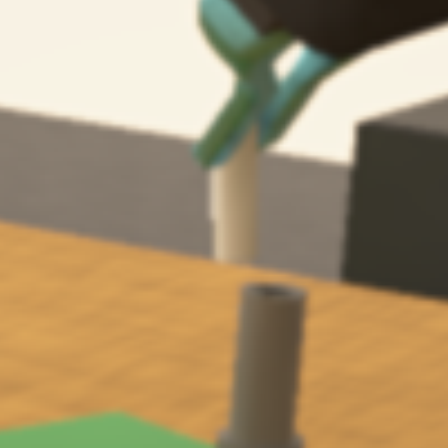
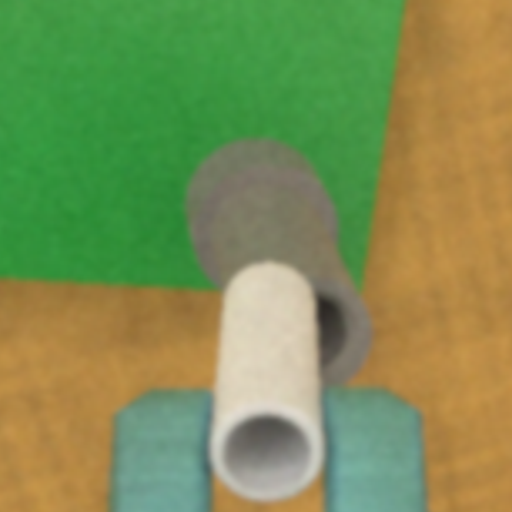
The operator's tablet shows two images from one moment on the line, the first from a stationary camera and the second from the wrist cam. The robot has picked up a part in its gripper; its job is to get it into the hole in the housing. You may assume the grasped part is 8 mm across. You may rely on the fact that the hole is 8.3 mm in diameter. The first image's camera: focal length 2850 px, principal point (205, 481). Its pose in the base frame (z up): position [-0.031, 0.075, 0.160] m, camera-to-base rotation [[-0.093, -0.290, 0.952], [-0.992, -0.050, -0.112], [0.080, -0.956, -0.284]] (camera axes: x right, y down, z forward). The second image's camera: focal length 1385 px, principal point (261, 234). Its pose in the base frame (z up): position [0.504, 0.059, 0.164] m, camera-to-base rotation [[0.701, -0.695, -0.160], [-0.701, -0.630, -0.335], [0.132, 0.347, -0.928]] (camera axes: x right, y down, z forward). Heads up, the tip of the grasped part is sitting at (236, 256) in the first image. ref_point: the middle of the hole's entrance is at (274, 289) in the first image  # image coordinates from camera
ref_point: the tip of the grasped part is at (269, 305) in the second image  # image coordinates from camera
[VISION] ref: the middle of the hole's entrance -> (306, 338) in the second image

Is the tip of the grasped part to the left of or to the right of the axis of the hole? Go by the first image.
Left
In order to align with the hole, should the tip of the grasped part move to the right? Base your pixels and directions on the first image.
Yes
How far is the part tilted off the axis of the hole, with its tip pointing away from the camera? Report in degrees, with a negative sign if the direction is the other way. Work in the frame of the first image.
6.5
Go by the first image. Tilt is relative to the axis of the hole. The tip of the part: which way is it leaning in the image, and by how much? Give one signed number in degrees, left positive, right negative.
-5.1°
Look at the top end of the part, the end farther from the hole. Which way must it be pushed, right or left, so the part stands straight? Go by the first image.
Right
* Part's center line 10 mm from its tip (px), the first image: (235, 203)
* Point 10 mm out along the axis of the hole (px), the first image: (279, 236)
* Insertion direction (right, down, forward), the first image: [-0.08, 0.96, 0.28]
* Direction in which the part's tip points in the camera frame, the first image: [0.01, 0.92, 0.39]
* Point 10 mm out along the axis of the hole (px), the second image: (325, 385)
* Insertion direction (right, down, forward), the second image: [-0.13, -0.35, 0.93]
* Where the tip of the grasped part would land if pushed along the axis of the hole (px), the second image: (260, 281)
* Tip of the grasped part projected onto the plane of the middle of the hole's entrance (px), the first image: (233, 285)
